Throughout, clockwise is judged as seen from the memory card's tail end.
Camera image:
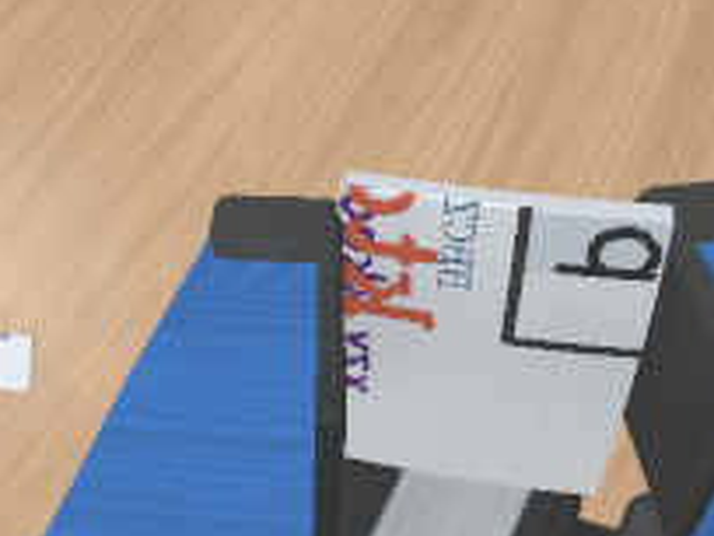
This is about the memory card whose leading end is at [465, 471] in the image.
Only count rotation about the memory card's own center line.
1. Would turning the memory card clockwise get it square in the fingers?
No
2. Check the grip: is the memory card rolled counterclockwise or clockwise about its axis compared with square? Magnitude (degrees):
18 degrees clockwise
